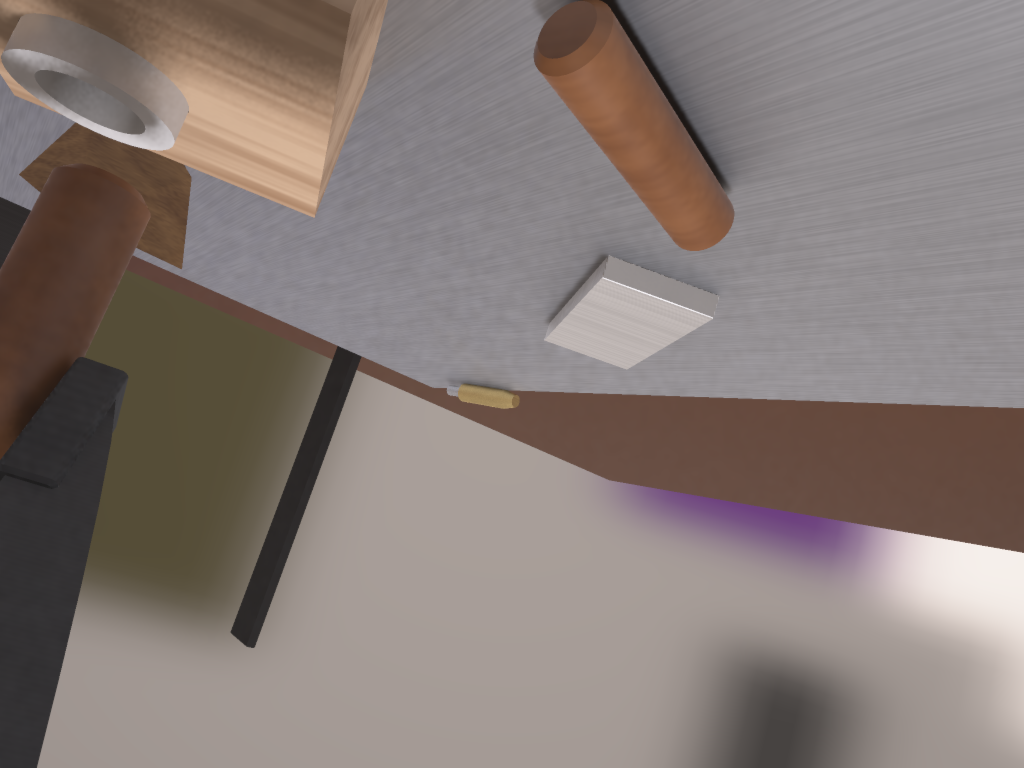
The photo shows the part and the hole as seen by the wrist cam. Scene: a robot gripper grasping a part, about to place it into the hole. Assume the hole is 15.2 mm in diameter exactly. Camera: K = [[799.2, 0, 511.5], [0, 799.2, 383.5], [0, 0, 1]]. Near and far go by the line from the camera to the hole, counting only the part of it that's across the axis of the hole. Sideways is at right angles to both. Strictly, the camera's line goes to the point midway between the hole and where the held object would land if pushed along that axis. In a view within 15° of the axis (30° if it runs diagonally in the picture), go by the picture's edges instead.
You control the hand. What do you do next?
Tilt the part's tail end 5.3° away from the camera, pivoting on its tip. Shift the part 5.8 mm left and 10.1 mm away from the camera. Then slide it straight in.
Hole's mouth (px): (91, 104)
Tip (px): (107, 184)
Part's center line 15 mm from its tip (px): (58, 283)
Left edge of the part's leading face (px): (71, 166)
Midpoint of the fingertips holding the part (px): (20, 366)
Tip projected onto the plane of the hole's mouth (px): (143, 105)
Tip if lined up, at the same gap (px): (55, 179)
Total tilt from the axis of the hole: 5.6°
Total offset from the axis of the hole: 11.6 mm
